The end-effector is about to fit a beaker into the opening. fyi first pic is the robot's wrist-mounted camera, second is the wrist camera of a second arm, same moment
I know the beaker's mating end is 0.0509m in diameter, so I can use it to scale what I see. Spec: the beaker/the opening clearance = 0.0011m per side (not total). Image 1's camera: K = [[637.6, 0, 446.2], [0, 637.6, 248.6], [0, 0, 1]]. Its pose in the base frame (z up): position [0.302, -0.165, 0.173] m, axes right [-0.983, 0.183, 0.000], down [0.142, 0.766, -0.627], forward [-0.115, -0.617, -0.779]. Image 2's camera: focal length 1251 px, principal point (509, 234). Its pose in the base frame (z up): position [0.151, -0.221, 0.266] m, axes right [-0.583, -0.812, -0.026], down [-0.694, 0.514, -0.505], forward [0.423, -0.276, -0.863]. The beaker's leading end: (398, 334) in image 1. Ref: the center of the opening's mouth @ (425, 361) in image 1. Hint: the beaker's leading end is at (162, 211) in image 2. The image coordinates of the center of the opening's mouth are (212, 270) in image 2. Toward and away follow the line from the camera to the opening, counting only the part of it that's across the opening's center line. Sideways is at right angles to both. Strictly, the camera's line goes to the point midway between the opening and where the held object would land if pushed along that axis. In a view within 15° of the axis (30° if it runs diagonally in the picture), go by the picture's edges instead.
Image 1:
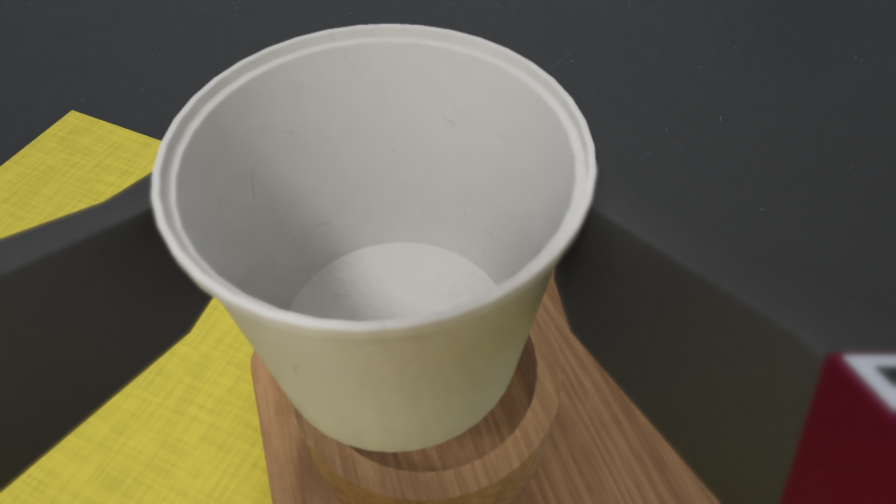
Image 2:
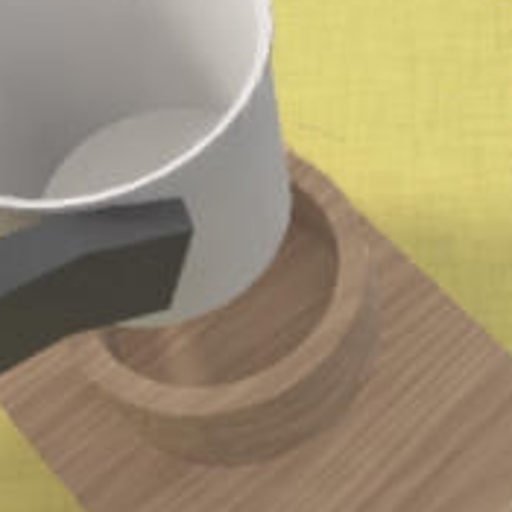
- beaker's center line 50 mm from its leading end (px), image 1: (378, 160)
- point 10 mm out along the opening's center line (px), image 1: (424, 339)
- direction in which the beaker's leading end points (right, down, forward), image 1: [0.00, 0.63, 0.78]
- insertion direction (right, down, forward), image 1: [0.00, 0.63, 0.78]
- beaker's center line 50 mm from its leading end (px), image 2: (81, 52)
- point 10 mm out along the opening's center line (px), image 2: (201, 247)
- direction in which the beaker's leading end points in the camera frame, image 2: [0.03, 0.50, 0.86]
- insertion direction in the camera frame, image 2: [0.03, 0.50, 0.86]
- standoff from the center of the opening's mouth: 19.1 mm
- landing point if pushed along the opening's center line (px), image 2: (186, 258)
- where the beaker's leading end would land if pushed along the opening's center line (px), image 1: (403, 377)

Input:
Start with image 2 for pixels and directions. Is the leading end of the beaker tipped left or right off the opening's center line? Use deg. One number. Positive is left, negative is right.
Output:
0.0

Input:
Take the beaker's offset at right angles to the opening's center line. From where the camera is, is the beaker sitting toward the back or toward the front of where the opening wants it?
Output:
back

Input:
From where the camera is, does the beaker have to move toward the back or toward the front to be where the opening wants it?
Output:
front
